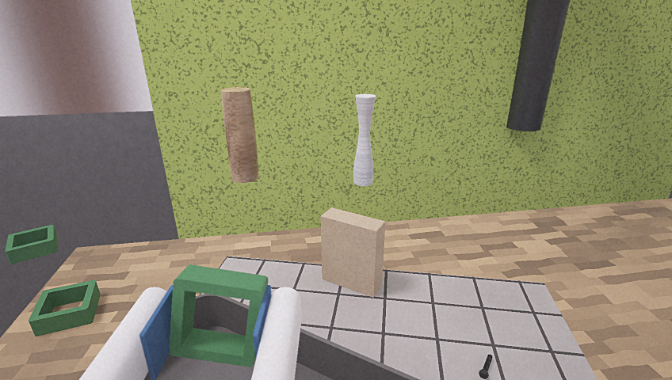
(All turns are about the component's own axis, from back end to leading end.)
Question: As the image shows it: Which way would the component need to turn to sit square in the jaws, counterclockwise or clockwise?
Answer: Counterclockwise
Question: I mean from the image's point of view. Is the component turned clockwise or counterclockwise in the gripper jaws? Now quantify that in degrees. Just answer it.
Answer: Clockwise, 9°
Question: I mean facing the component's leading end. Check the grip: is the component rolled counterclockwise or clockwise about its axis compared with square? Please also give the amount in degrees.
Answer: Counterclockwise, 9°
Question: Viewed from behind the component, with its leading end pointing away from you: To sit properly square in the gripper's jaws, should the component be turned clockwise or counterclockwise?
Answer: Counterclockwise
